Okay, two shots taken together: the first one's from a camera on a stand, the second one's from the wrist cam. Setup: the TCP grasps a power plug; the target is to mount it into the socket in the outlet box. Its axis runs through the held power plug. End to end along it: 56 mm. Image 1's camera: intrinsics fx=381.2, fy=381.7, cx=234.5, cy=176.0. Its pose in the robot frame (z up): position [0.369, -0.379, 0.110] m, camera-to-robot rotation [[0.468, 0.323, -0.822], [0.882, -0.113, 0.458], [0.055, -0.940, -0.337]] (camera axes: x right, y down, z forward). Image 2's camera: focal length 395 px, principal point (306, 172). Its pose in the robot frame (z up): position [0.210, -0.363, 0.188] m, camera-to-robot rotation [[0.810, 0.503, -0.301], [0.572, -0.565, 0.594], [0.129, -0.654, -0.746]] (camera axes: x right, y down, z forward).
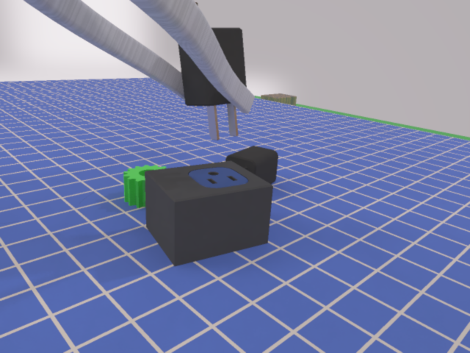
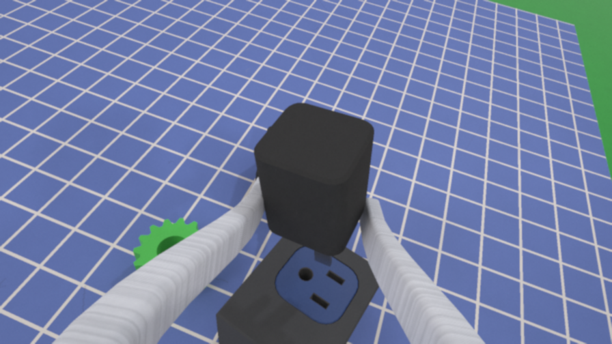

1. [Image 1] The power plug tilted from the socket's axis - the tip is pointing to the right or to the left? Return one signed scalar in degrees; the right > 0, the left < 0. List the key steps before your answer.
Tip at (219, 137)
20 mm back along its center line: (215, 101)
If it were straight, that would be at (221, 101)
The difference has a component of 5.1 px to the left
At about 1.84 px/mm, that's 5.1 / 1.84 = 2.8 mm
Its upper end leans asin(2.8 / 20) = 8° that way, so its tip points to the right
Answer: 8

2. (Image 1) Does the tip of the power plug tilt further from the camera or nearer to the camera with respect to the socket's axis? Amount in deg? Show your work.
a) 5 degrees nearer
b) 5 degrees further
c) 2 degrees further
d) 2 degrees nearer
If it were straight, the power plug would be seen about 76° from end-on
It's seen about 81° from end-on
Its upper end leans 81 - 76 = 5° further from the camera, so its tip points nearer to the camera
Answer: a

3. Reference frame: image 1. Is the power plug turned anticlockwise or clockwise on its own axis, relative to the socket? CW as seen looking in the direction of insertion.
anticlockwise

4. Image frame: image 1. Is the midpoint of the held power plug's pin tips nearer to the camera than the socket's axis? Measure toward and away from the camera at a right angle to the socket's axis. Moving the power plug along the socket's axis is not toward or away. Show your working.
Image 1: tip at (219, 137), socket at (217, 176)
Image 2: tip at (318, 244), socket at (317, 282)
Let g be the gap along the axis, d the offset away from image 1's camera, and s the offset to the right in image 1
s ≈ -0.1 mm
In image 1 it looks 22.1 mm out along the axis: 0.94 g + 0.34 d = 22.1
In image 2 it looks -4.4 mm across the axis (right is positive): -0.73 d + 0.69 s = -4.4
Solving: g = 21.4 mm, d = 5.9 mm
Answer: no
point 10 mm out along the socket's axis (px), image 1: (218, 159)
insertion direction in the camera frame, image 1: [-0.06, 0.94, 0.34]
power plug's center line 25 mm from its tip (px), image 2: (316, 204)
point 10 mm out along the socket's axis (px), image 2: (321, 270)
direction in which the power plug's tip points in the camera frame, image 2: [0.04, 0.67, 0.74]
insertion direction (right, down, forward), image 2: [-0.13, 0.65, 0.75]
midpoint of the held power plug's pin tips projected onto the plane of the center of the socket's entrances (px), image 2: (310, 269)
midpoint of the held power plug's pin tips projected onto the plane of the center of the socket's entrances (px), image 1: (218, 173)

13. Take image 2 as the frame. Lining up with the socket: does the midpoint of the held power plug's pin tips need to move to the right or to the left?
right

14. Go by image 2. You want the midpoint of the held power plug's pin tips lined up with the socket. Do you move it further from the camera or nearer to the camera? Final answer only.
nearer

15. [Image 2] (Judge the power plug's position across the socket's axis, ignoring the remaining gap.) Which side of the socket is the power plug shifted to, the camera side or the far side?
The far side, 4.2 mm.
